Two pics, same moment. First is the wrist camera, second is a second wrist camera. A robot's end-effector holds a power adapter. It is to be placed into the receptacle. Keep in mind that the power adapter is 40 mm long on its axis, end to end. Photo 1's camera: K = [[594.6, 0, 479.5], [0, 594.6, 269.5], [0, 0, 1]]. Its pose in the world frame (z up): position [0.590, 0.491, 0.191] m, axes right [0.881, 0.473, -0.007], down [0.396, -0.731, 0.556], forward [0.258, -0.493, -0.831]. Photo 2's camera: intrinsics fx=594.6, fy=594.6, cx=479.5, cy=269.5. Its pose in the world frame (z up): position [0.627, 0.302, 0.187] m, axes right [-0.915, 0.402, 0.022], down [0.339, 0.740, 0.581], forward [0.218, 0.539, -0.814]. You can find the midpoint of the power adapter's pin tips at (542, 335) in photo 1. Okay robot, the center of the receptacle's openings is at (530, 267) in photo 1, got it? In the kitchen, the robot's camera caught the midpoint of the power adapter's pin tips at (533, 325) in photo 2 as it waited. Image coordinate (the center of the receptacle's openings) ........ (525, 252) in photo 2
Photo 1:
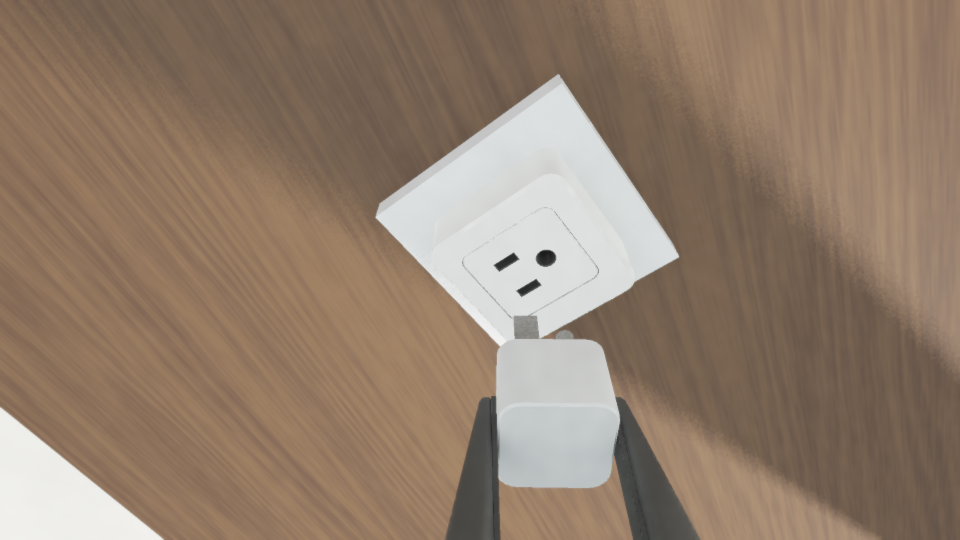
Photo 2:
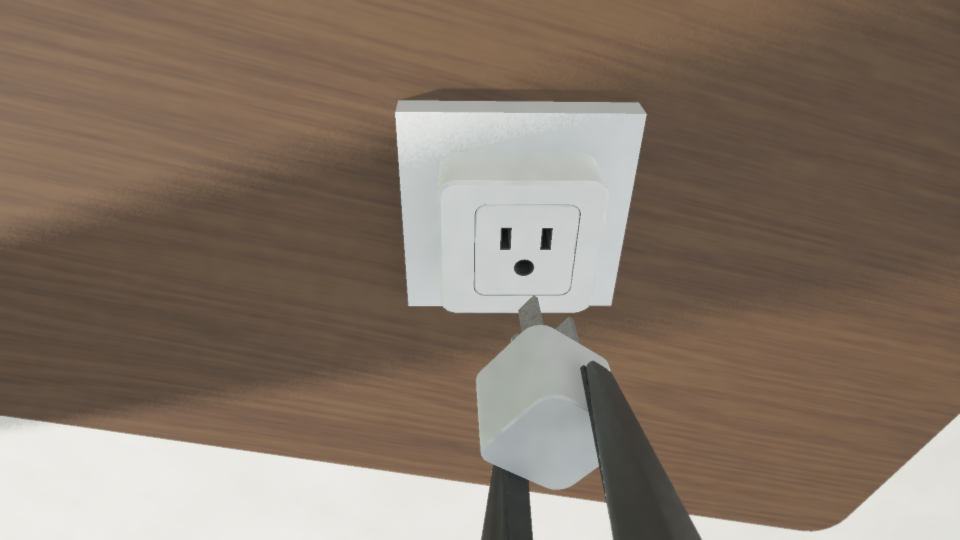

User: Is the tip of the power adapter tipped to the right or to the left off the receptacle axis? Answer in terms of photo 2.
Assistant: left
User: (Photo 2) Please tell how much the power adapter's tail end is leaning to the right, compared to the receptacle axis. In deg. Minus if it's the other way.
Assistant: 2
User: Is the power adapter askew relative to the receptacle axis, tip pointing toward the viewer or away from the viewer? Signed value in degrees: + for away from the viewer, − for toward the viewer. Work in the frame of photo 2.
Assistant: -1
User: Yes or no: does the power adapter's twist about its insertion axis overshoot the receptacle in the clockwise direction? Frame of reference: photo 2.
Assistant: Yes
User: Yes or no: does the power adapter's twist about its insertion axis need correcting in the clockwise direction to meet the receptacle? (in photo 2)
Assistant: No
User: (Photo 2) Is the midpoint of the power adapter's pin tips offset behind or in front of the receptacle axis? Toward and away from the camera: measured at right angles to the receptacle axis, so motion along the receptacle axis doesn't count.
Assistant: behind
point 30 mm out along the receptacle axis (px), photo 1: (537, 326)
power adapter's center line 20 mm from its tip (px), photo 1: (548, 386)
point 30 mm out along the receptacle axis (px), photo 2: (534, 313)
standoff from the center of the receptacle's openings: 34 mm
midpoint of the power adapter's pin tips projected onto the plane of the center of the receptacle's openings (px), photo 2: (522, 255)
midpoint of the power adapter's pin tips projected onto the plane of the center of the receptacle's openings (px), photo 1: (534, 267)
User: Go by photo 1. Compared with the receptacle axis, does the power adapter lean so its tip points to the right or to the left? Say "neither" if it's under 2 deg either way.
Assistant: neither
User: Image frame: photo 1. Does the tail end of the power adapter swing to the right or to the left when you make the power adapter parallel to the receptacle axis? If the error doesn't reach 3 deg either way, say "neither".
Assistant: neither
